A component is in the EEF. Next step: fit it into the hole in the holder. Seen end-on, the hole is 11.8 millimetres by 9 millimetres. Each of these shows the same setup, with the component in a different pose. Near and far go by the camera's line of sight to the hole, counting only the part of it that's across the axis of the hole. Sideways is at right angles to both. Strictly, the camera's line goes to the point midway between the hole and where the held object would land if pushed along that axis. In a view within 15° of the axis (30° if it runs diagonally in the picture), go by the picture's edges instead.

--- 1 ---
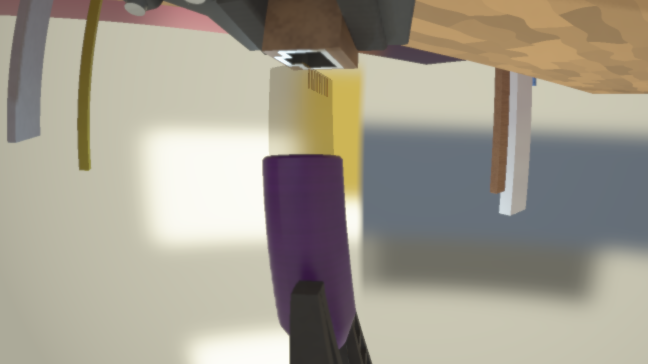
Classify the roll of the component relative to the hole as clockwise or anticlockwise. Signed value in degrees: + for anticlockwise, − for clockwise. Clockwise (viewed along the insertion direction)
9

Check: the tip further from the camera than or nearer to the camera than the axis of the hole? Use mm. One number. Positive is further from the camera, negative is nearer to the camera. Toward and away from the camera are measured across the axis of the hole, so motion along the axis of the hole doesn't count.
-3.4

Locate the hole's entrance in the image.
(313, 60)

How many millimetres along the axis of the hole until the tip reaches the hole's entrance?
3.4 mm

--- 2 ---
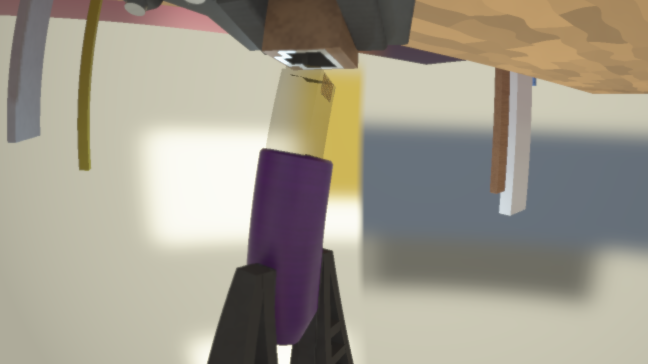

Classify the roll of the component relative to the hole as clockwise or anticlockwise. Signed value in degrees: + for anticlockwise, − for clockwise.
-3

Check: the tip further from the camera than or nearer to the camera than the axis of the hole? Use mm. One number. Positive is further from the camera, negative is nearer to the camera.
-1.9

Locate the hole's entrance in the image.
(313, 60)

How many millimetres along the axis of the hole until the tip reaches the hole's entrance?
3.3 mm

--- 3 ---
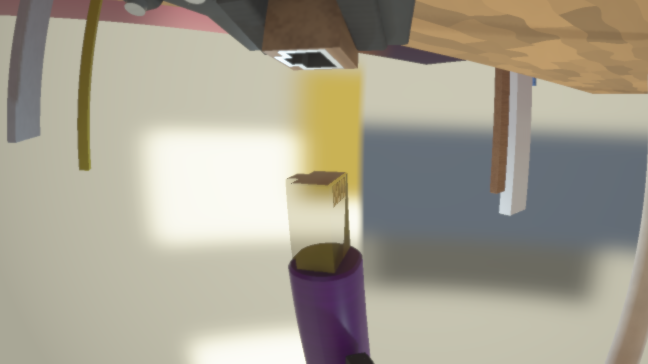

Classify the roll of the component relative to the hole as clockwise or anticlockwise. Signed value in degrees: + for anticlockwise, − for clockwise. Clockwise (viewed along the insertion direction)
1

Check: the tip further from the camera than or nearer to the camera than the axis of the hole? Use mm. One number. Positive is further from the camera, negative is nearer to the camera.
-6.8

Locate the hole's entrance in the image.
(313, 60)

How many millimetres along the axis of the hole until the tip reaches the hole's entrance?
21.7 mm

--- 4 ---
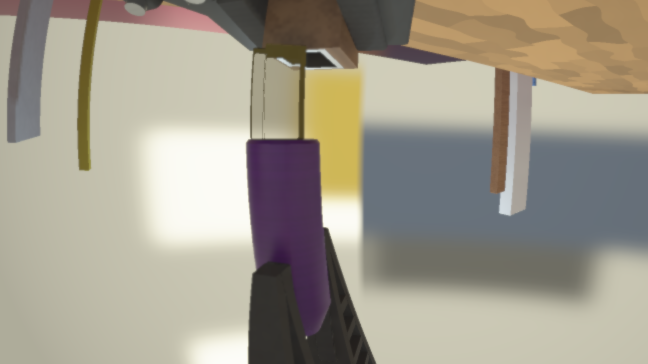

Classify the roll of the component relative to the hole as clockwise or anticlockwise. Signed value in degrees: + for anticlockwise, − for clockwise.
-27

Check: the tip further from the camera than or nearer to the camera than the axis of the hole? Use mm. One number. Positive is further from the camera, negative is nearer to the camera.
-6.5

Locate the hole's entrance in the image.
(313, 60)

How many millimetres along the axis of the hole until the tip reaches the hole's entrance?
0.5 mm
